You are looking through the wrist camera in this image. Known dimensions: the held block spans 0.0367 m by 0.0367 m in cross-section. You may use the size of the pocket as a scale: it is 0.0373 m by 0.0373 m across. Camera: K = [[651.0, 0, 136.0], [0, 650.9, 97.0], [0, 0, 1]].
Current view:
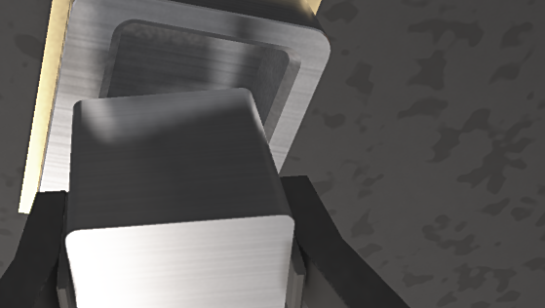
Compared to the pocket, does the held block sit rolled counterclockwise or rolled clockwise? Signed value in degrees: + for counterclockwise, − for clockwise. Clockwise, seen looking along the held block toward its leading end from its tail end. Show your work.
Across its leading end, its midline runs from (81, 168) to (248, 155)
Matched to the pocket, that would run from (81, 150) to (244, 172)
So it's rolled about 16° counterclockwise
=> 16
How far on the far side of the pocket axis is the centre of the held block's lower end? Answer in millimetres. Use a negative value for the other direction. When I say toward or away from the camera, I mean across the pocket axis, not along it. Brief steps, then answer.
Leading end at (165, 161), pocket at (188, 113)
Gap along the axis ≈ 9.4 mm
Pushed straight in, it lands at (162, 136)
Its miss has a component of 19.4 px away from the camera
Scale that way ≈ 3.56 px/mm
Offset = 19.4 / 3.56 = 5.4 mm
=> 5.4
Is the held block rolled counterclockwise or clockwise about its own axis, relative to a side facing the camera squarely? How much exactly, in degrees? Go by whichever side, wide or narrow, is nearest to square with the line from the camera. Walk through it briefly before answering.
Across its leading end, its midline runs from (81, 168) to (248, 155)
Square to the camera, that would run from (81, 172) to (248, 151)
So it's rolled about 4° clockwise
=> 4° clockwise
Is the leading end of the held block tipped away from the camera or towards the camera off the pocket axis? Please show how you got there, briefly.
If it were straight, the held block would be seen about 39° from end-on
It's seen about 42° from end-on
Its tail end leans 42 - 39 = 3° away from the camera, so its leading end points towards the camera
=> Towards
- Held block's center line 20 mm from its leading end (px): (173, 230)
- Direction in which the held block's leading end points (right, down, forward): [-0.05, -0.58, 0.81]
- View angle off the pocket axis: 35°
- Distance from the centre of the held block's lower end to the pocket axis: 8.6 mm
